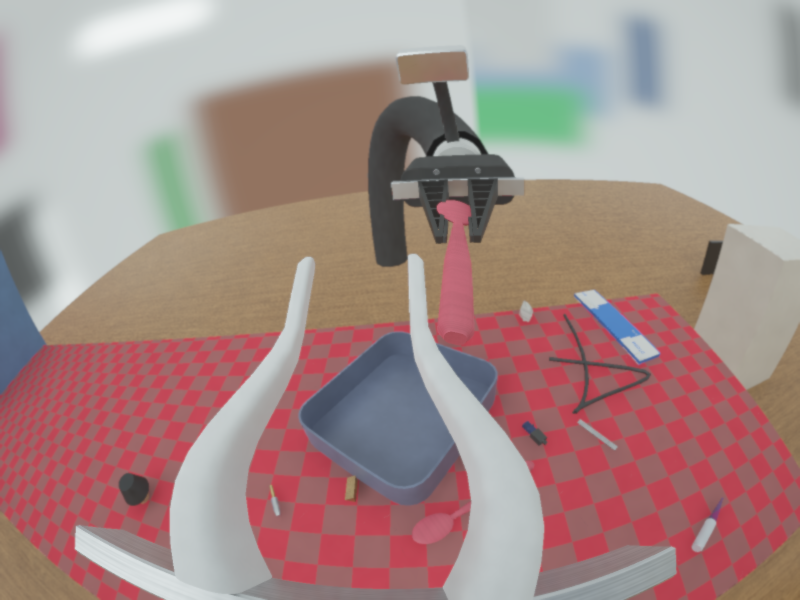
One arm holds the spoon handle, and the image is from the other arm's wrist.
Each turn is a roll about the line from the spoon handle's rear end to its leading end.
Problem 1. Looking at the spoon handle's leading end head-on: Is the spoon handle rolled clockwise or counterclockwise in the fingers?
clockwise
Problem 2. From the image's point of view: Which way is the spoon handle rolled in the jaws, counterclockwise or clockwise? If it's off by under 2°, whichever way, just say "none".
clockwise
